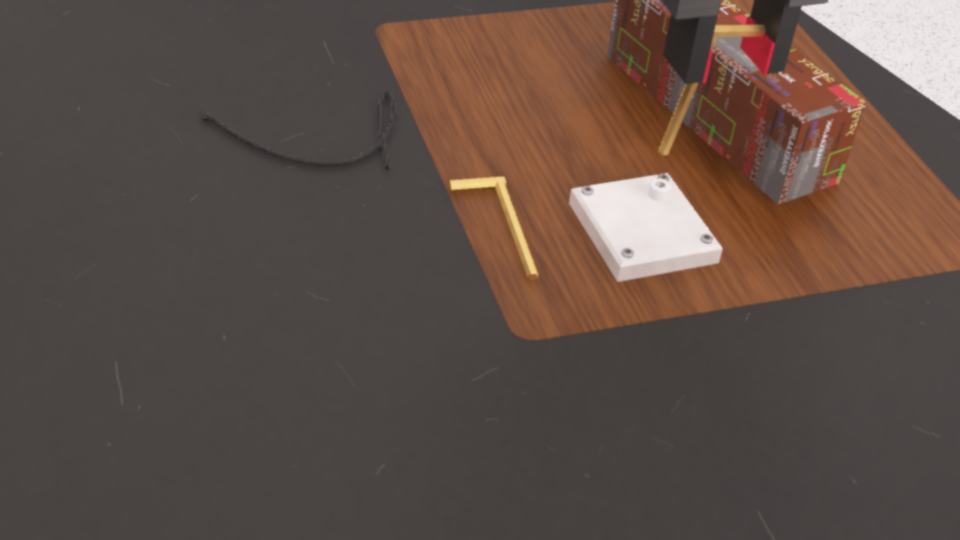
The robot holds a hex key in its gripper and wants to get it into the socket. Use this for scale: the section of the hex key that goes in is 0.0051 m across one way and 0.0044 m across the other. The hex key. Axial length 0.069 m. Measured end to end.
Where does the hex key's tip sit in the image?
(663, 152)
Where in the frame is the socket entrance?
(660, 184)
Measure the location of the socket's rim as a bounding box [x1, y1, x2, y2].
[654, 181, 665, 188]
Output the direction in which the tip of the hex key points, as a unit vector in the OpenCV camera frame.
[-0.21, 0.68, 0.70]
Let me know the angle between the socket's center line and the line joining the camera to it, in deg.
54
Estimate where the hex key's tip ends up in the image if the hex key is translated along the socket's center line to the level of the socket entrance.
(656, 185)
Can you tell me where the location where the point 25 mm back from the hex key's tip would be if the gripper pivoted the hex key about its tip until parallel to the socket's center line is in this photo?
(673, 105)
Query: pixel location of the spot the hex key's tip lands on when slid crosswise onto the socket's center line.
(667, 151)
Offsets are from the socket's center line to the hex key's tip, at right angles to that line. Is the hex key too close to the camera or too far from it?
Too close
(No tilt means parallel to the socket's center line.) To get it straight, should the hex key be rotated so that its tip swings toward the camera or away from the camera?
Toward the camera
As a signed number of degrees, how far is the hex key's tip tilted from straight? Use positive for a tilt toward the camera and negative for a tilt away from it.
-2°
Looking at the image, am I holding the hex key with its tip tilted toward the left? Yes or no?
Yes
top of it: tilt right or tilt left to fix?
left
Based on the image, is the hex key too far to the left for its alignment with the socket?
Yes
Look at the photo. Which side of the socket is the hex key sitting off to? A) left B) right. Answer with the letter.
A
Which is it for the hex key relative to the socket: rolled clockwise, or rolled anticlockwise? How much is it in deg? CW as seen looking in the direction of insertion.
Can't tell exactly from this view: probably between 29° clockwise and 6° anticlockwise. I'd look again from closer, or from another side.
